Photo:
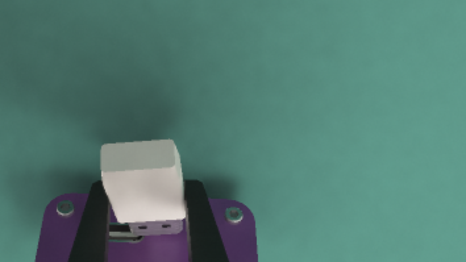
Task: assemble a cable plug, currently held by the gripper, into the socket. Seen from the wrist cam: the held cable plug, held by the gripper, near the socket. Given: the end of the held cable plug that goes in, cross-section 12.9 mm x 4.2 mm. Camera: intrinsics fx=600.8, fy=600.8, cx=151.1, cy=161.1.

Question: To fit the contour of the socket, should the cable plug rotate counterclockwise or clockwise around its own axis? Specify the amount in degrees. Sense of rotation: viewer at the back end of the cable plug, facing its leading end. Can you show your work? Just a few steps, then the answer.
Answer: Across its leading end, its midline runs from [131, 228] to [182, 225]
Matched to the socket, that would run from [131, 227] to [182, 227]
So it's rolled about 3° counterclockwise
So: Clockwise, 3°

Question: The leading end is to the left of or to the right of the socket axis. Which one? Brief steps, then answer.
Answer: Leading end at [156, 227], socket at [116, 232]
Gap along the axis ≈ 1.1 mm
Pushed straight in, it lands at [156, 229]
Its miss has a component of 40.0 px right
Scale that way ≈ 4.0 px/mm
Offset = 40.0 / 4.0 = 10.0 mm
So: Right

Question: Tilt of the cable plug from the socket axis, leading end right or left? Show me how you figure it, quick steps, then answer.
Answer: Leading end at [156, 227]
30 mm back along its center line: [142, 172]
If it were straight, that would be at [158, 150]
The difference has a component of 17.2 px left
At about 4.81 px/mm, that's 17.2 / 4.81 = 3.6 mm
Its back end leans asin(3.6 / 30) = 7° that way, so its leading end points right
So: Right

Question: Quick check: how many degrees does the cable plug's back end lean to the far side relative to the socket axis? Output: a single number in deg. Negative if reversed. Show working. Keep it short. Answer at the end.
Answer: Leading end at [156, 227]
30 mm back along its center line: [142, 172]
If it were straight, that would be at [158, 150]
The difference has a component of 19.7 px to the near side
At about 3.75 px/mm, that's 19.7 / 3.75 = 5.3 mm
Its back end leans asin(5.3 / 30) = 10° that way, so its leading end points to the far side
So: -10

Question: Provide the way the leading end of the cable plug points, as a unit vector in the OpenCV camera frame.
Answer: [0.11, 0.47, 0.87]

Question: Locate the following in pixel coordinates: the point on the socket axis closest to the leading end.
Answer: [116, 230]

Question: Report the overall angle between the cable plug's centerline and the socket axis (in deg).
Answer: 12°
